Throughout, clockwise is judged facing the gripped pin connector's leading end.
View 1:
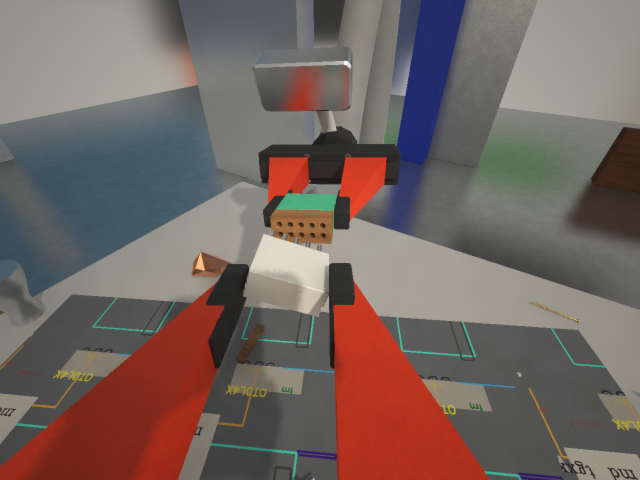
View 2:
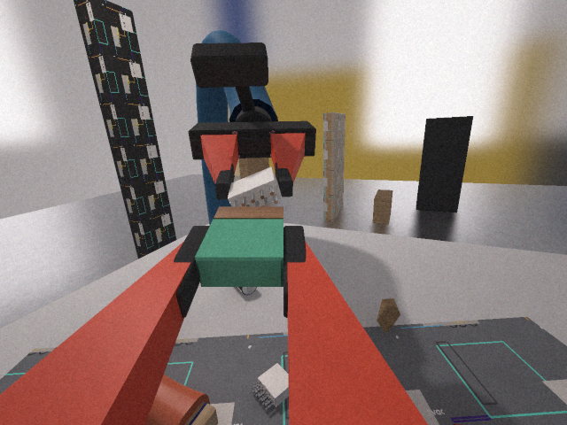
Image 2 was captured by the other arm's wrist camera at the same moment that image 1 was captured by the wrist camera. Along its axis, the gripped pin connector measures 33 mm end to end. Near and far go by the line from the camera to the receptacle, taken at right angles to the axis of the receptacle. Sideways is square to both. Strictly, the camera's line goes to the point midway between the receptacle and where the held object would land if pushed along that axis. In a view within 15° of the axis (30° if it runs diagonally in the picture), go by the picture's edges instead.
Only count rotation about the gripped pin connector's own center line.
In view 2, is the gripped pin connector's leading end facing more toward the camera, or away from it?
toward
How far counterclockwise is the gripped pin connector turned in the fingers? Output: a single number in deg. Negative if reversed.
21
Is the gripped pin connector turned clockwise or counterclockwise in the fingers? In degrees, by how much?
counterclockwise, 21°
